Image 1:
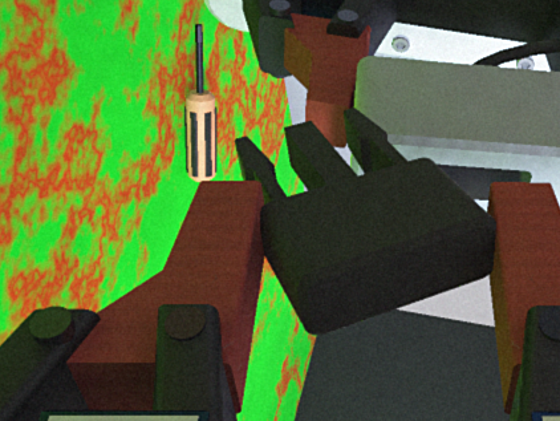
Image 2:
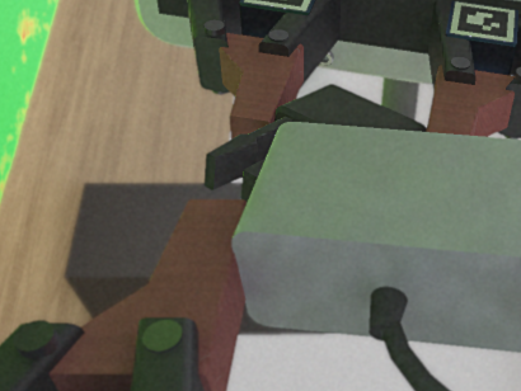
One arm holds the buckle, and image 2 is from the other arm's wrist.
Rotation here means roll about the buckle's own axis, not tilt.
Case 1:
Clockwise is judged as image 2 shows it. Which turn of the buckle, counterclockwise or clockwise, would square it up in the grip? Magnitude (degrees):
5.4° counterclockwise
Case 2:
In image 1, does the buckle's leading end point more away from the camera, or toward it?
Away
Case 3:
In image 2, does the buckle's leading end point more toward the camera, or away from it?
Toward
